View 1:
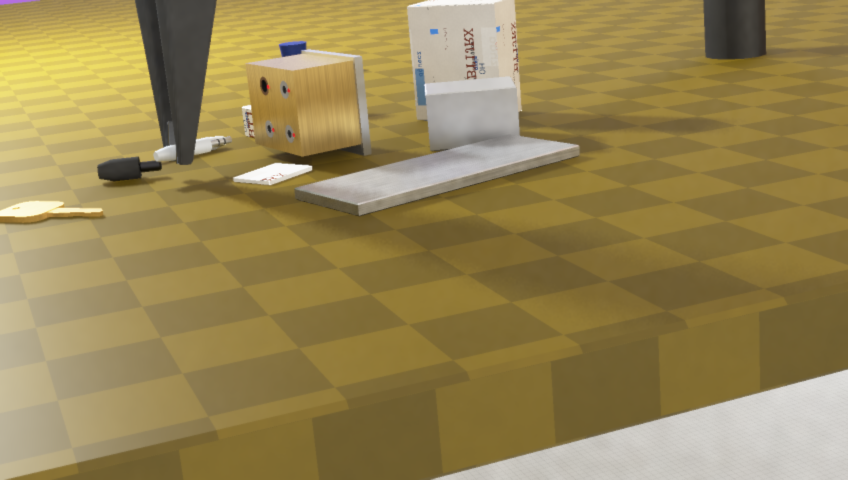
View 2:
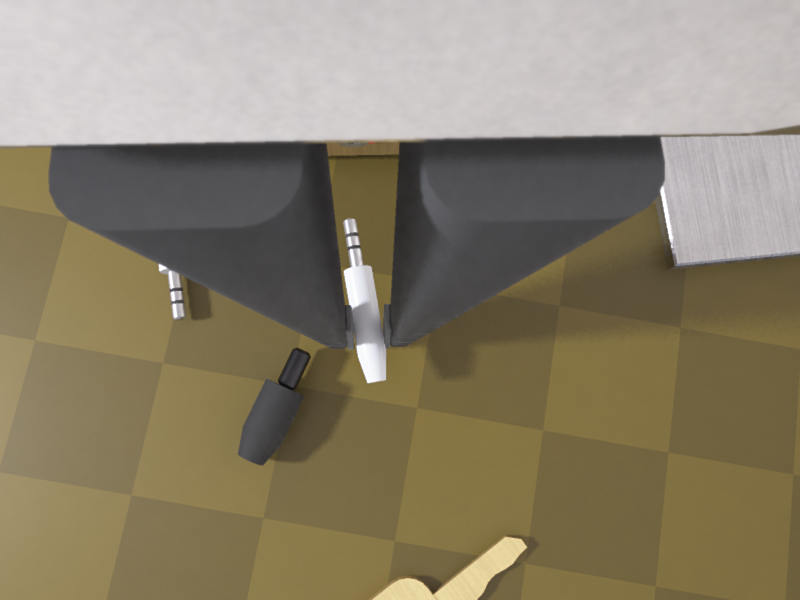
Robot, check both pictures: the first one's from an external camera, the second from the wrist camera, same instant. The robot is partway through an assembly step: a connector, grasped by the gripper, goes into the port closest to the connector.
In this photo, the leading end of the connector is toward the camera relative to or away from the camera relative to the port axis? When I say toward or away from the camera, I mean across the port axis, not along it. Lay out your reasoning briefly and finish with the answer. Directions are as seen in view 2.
View 2: tip at [349, 219], port at [353, 140]
View 1: tip at [230, 139], port at [269, 128]
Let g be the gap along the axis, d the offset away from view 2's camera, and s the offset to the right in view 2
s ≈ -1.7 mm
In view 2 it looks 20.7 mm out along the axis: 0.92 g + 0.39 d = 20.7
In view 1 it looks 1.4 mm across the axis (down is positive): 0.98 d + 0.21 s = 1.4
Solving: g = 21.7 mm, d = 1.8 mm
=> away
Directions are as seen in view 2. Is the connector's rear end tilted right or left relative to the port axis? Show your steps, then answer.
Tip at [349, 219]
30 mm back along its center line: [367, 328]
If it were straight, that would be at [351, 329]
The difference has a component of 16.0 px right
At about 3.82 px/mm, that's 16.0 / 3.82 = 4.2 mm
Its rear end leans asin(4.2 / 30) = 8° that way, so its tip points left
=> right
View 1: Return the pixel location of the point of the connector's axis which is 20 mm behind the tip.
[197, 146]
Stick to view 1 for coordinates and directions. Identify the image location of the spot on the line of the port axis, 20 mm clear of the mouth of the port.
[234, 135]
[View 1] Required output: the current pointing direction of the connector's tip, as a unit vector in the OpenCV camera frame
[0.74, -0.25, 0.62]
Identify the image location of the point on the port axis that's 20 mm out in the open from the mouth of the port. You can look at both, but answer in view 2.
[355, 211]
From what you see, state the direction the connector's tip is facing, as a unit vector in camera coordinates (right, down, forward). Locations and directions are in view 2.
[-0.18, -0.97, 0.17]
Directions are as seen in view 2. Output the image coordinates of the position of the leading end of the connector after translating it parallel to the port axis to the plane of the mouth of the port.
[347, 143]
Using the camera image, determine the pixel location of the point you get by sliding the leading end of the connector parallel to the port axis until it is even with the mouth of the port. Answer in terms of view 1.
[268, 131]
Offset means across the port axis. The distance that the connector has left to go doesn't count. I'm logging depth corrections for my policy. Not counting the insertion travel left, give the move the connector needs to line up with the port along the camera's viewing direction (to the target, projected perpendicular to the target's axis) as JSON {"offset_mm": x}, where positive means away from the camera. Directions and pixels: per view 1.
{"offset_mm": -2.1}
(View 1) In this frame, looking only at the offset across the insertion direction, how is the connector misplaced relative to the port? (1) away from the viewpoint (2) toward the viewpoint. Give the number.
1
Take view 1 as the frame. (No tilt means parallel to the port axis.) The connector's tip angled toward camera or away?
away
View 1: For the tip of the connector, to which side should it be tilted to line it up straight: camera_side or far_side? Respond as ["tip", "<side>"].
["tip", "camera_side"]
